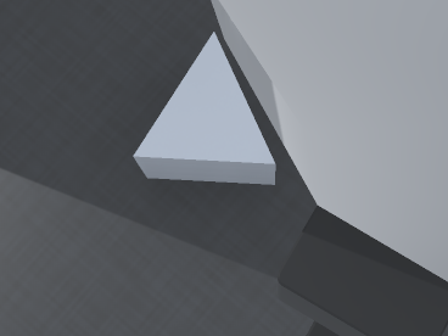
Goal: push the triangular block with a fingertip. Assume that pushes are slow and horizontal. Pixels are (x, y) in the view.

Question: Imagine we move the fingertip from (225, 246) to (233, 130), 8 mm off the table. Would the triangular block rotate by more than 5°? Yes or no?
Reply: Yes
